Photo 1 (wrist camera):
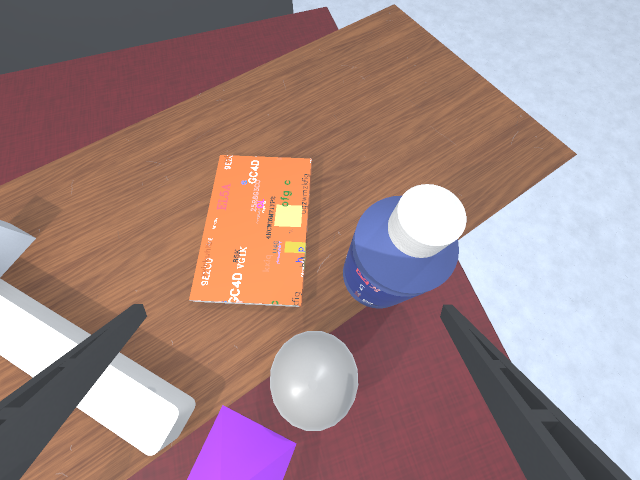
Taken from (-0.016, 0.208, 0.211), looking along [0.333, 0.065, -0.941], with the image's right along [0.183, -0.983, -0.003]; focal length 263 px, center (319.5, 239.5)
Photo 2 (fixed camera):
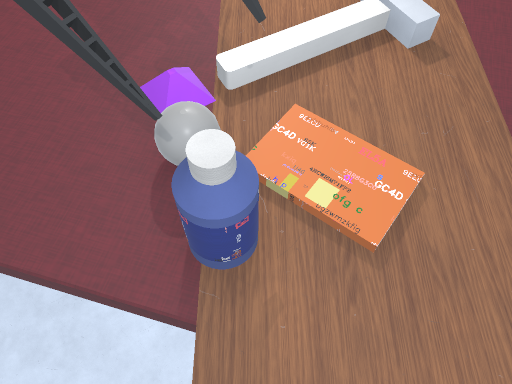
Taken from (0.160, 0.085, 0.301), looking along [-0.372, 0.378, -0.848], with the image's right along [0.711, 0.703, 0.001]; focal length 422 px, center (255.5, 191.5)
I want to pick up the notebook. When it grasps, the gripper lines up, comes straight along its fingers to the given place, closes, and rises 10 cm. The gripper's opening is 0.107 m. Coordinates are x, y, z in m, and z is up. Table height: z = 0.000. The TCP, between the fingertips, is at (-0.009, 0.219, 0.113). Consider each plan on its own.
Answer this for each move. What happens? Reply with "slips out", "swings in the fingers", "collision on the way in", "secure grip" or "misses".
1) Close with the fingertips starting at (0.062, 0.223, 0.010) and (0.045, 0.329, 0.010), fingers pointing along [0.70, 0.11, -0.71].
secure grip
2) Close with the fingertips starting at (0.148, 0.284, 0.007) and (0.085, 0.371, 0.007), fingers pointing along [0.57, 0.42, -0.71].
slips out
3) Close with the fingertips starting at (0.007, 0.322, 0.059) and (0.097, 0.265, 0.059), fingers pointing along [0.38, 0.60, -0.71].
misses
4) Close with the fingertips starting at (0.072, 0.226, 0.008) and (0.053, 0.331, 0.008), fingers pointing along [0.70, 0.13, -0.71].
secure grip
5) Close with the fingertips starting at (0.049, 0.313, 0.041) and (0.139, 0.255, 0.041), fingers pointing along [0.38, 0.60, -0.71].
misses
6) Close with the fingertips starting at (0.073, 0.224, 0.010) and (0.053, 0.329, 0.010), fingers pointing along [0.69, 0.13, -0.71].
secure grip
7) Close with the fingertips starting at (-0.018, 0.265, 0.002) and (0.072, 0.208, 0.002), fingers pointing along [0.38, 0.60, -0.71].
collision on the way in
